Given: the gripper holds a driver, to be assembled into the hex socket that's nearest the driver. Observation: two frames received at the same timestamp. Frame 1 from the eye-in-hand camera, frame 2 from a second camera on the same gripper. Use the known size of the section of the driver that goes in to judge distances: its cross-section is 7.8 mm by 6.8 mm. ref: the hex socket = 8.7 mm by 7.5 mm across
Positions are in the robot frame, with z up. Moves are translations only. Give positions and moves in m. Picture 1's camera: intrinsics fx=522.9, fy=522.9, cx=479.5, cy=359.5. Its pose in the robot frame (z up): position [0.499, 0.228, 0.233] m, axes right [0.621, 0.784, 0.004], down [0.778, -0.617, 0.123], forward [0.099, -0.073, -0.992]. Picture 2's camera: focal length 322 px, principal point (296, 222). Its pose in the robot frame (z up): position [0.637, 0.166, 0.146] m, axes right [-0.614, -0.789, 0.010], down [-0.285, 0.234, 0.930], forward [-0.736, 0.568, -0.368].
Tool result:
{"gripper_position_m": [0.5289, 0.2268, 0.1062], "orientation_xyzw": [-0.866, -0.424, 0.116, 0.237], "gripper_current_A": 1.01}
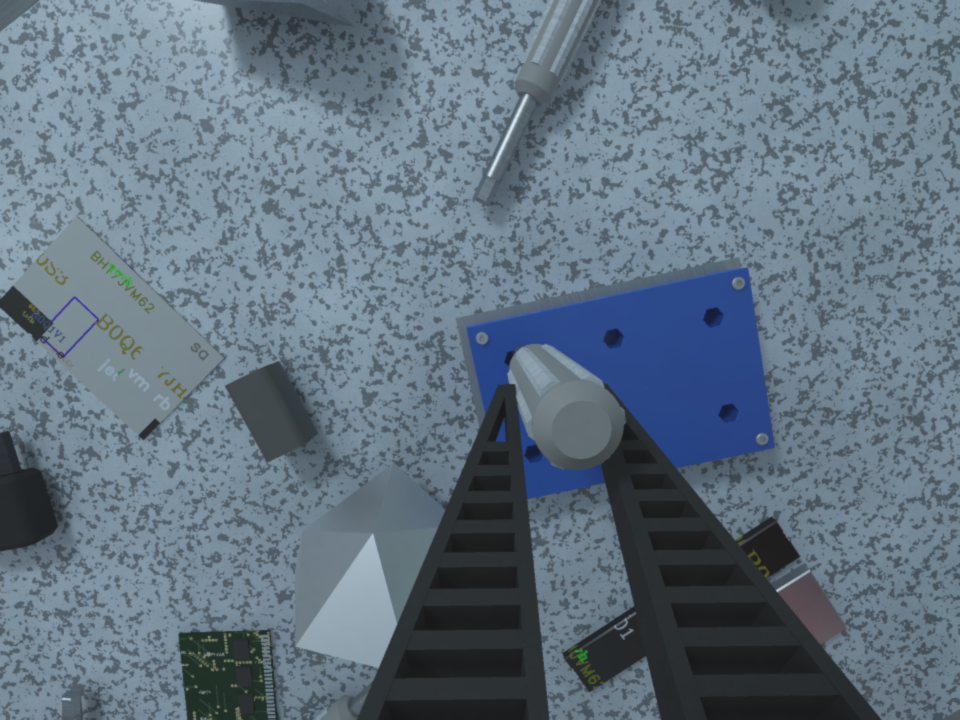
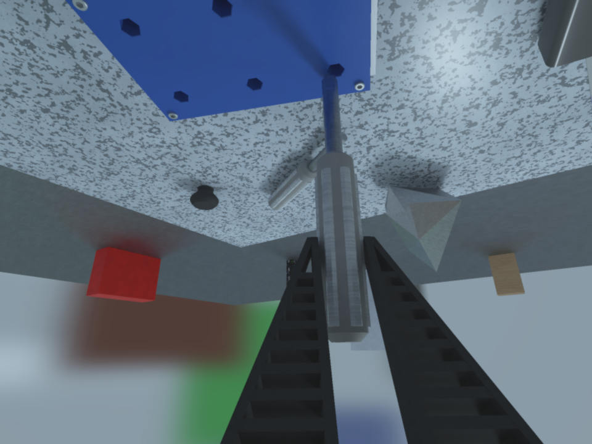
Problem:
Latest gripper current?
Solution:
1.01 A

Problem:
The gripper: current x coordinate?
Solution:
0.5289

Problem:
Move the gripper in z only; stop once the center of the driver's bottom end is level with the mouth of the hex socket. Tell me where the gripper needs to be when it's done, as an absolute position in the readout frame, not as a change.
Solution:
[0.5289, 0.2268, 0.1037]
